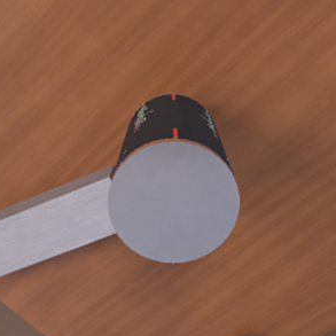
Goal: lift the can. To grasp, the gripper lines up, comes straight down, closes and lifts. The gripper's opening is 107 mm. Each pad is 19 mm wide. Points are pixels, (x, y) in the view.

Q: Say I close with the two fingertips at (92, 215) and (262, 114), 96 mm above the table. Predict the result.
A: It's held firmly, and lifts cleanly.
